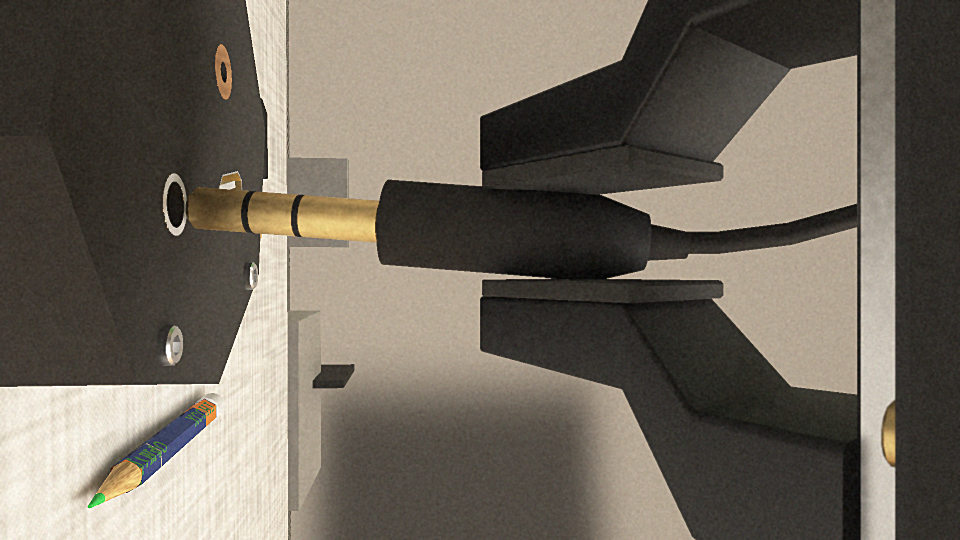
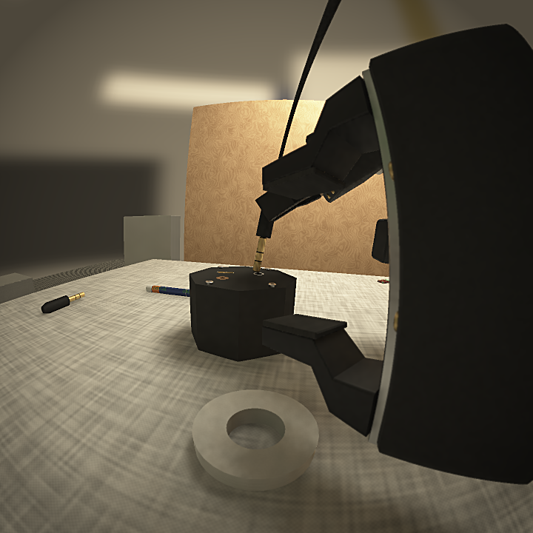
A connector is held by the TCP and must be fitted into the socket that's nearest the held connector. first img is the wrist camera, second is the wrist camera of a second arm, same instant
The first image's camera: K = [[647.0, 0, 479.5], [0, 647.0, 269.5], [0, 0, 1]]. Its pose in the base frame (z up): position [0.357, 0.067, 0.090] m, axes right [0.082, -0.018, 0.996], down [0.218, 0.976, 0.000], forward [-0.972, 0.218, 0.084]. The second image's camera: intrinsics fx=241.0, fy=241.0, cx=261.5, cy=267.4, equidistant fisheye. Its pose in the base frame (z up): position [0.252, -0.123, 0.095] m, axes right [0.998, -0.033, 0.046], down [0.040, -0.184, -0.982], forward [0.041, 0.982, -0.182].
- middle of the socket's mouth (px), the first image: (175, 204)
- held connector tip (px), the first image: (192, 207)
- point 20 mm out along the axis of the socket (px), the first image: (312, 205)
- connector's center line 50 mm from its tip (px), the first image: (519, 232)
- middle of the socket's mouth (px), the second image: (258, 273)
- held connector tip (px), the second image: (256, 271)
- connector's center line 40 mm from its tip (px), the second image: (265, 225)
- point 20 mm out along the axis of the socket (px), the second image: (259, 250)
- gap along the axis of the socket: 1.7 mm
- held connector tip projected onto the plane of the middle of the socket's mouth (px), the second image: (255, 273)
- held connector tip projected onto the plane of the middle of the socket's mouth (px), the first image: (181, 207)
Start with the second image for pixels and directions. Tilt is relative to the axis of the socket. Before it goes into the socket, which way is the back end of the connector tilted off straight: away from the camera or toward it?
The back end is tilted 3° away from the camera.
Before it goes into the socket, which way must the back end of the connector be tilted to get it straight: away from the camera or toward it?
The back end must be tilted 3° toward the camera.
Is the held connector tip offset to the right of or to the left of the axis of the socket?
left
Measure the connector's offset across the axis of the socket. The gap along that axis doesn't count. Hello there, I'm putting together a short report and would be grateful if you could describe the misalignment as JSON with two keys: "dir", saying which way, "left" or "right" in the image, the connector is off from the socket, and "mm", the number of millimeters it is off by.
{"dir": "left", "mm": 2.4}
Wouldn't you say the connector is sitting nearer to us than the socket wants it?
No
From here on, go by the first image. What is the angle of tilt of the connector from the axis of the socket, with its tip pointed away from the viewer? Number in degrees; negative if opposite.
9
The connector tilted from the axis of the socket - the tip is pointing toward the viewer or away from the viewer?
away
